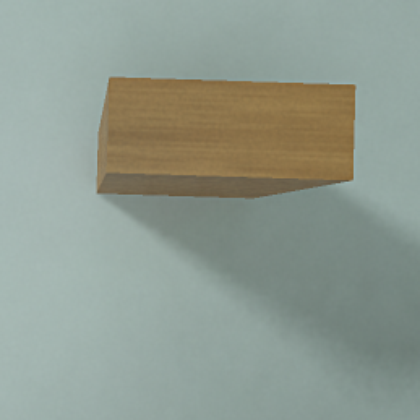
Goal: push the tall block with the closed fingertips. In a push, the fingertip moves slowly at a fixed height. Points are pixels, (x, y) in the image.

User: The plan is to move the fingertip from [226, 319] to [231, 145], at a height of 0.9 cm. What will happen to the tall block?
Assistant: It slides, and turns counterclockwise by about 40° (seen from above).
